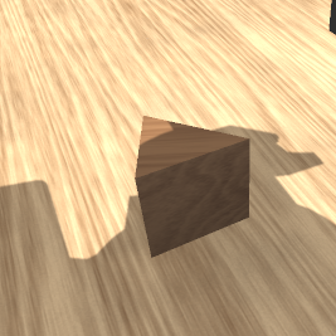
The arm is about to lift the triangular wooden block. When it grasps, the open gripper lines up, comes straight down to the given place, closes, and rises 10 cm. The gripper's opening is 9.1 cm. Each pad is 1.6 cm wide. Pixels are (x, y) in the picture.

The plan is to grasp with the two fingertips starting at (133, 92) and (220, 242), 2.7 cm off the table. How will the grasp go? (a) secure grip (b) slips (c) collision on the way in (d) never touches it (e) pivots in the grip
a
